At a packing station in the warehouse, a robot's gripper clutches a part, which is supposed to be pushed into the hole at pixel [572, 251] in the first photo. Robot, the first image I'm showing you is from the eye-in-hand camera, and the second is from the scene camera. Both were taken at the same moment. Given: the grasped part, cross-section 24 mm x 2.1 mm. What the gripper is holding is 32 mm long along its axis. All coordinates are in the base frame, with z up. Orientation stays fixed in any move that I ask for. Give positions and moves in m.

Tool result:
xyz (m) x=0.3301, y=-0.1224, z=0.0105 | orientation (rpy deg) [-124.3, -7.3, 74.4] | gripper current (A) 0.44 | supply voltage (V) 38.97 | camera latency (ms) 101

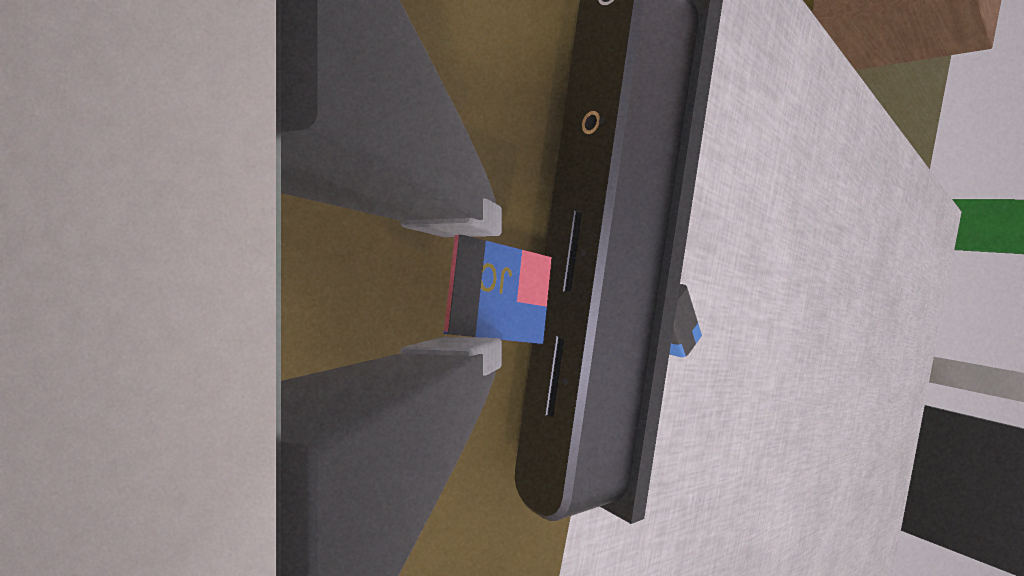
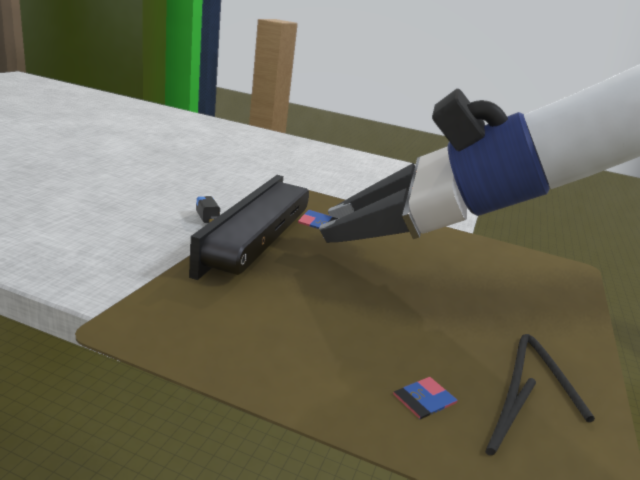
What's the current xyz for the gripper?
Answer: x=0.3301, y=-0.1224, z=0.0105

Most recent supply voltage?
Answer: 38.97 V
